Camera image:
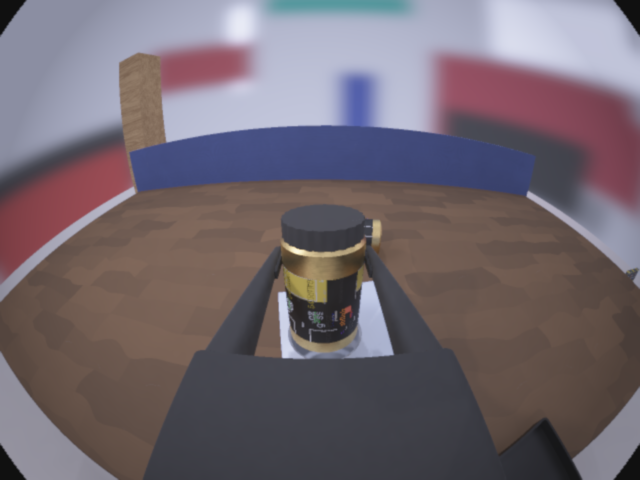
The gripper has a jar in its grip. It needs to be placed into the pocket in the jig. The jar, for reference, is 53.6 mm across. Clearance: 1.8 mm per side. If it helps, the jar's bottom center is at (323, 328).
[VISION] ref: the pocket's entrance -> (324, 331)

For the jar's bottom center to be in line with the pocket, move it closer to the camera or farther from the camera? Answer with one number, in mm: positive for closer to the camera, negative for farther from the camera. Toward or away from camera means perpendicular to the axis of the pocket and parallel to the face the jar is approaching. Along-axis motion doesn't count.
-0.8
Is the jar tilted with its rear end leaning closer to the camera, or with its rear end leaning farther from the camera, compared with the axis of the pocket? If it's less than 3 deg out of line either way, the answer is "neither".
Farther
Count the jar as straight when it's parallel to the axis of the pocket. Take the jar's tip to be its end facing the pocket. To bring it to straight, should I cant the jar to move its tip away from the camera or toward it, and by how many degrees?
Tip away from the camera, 5°
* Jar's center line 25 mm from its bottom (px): (323, 305)
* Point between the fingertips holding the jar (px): (323, 248)
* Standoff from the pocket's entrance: 4.7 mm
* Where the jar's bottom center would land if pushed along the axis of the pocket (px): (323, 332)
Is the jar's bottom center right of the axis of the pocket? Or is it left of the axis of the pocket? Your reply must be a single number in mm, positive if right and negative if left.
-0.9
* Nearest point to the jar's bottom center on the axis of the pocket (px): (324, 327)
